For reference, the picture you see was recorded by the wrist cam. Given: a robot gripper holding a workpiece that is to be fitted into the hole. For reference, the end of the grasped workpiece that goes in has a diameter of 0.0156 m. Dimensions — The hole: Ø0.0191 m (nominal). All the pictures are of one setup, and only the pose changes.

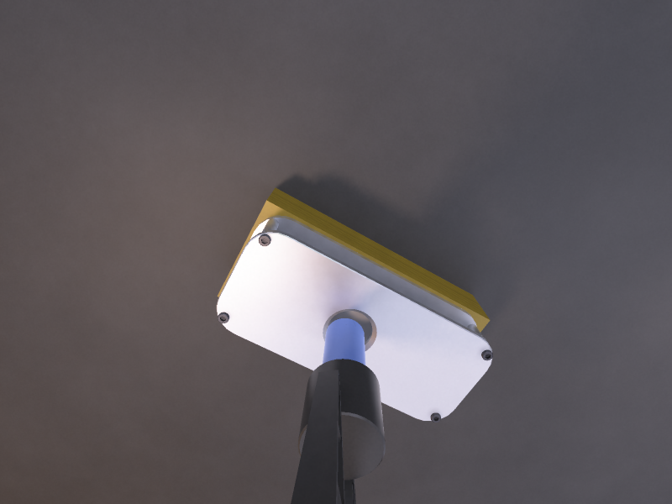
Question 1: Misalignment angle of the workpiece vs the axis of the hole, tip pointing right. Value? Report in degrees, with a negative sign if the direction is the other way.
+2

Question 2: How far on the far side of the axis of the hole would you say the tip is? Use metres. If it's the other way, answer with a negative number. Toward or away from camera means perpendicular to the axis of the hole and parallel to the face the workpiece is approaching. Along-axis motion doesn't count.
-0.0017

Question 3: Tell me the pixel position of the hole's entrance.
(349, 332)

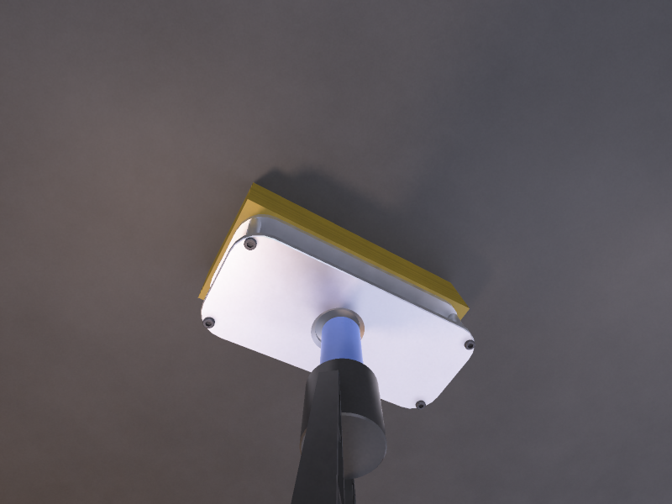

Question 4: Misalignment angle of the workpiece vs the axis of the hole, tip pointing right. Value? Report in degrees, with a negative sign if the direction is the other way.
+5

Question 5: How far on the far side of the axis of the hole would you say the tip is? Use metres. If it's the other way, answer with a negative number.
-0.0020

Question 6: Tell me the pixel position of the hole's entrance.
(337, 330)

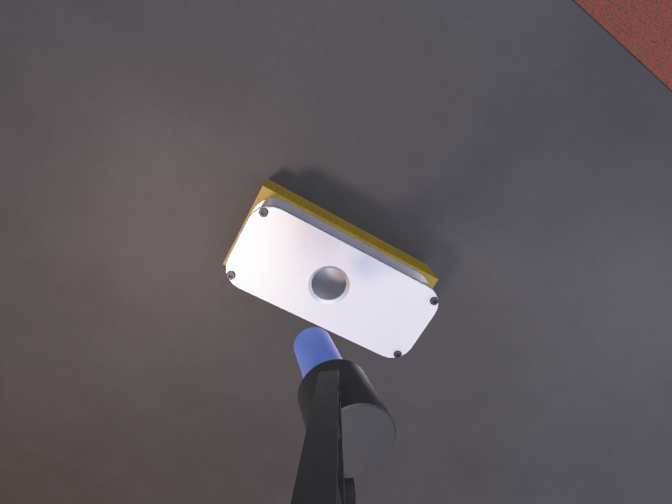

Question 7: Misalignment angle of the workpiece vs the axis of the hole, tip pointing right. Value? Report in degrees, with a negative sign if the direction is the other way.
-12

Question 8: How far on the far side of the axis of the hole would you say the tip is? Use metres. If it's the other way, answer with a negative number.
+0.0009

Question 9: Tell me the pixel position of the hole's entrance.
(329, 285)

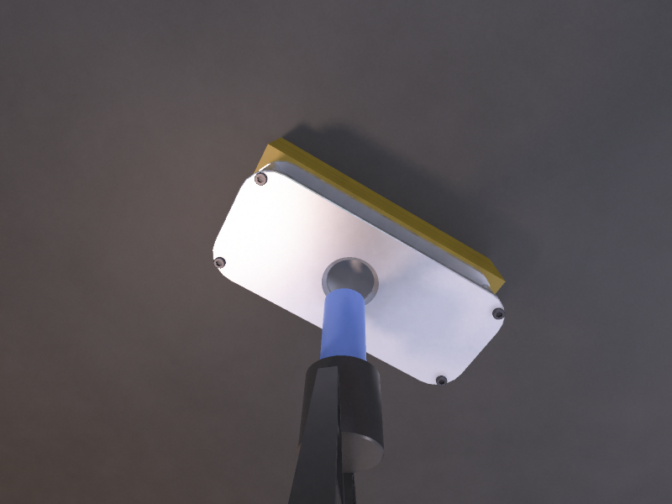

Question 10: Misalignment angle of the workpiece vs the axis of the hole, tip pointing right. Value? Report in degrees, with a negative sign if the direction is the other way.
-4

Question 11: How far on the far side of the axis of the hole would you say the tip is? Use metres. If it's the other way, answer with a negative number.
+0.0050

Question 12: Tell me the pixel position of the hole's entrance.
(350, 283)

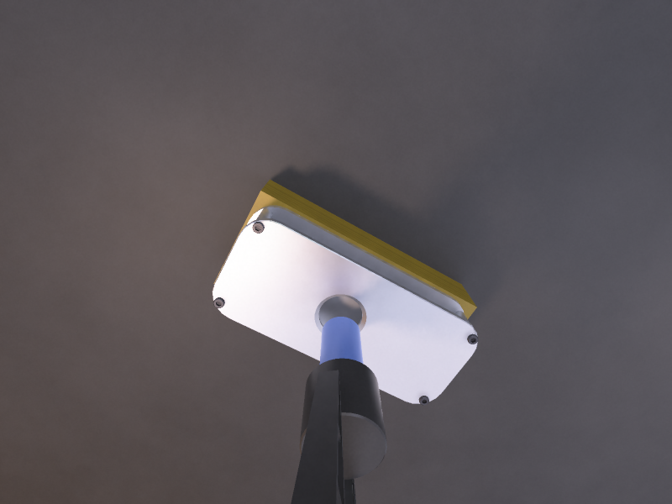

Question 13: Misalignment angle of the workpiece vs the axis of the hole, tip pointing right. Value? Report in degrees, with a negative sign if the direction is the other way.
0

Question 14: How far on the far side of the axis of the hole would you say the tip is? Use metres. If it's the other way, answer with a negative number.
0.0000

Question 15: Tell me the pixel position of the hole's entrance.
(340, 317)
